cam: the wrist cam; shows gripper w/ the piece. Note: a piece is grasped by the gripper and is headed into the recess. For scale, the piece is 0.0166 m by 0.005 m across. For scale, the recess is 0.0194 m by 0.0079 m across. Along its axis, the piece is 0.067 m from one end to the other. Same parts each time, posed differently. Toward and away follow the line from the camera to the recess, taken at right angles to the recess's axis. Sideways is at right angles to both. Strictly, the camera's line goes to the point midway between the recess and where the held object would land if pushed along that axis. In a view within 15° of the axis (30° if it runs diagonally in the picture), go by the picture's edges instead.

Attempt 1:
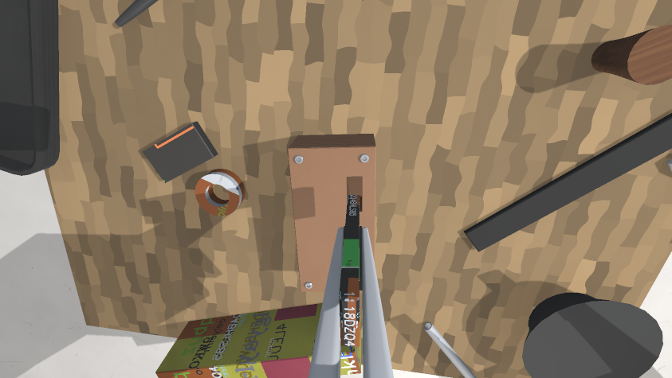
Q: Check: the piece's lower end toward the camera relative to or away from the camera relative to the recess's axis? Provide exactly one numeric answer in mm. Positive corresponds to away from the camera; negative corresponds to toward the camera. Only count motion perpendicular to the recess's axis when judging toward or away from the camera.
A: 0
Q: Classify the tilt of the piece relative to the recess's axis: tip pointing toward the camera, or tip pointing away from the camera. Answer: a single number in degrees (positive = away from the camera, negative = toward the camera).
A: 0.0
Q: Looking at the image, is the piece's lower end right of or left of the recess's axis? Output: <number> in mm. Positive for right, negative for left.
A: 0
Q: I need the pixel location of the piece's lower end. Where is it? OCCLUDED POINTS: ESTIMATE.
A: (353, 211)

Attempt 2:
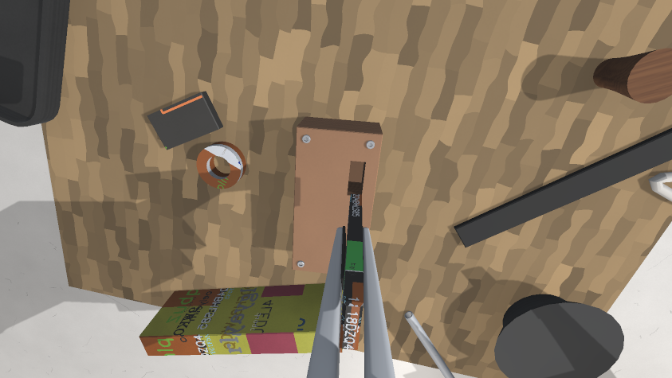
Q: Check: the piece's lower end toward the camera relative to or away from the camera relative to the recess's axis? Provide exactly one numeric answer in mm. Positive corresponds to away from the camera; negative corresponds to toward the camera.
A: +5
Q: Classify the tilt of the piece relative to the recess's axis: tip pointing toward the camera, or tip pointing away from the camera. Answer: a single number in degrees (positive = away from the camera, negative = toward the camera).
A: -0.8
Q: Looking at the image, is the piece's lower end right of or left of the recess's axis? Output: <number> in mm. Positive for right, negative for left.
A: 0
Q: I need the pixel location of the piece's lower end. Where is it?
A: (354, 210)

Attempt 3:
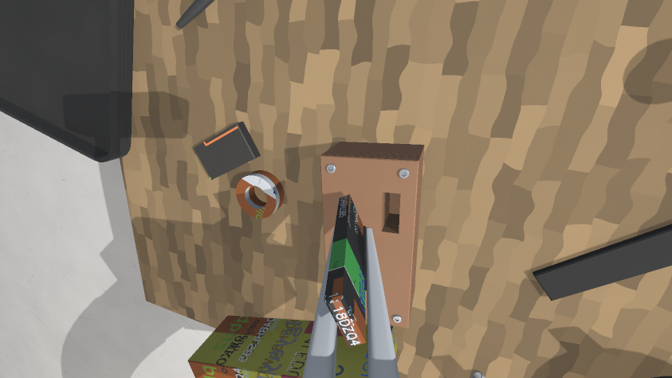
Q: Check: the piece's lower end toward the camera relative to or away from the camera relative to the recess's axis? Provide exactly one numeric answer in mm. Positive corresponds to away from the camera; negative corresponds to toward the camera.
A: +7
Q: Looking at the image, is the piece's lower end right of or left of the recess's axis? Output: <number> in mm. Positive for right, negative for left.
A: -16
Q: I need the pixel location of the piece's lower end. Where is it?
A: (351, 211)
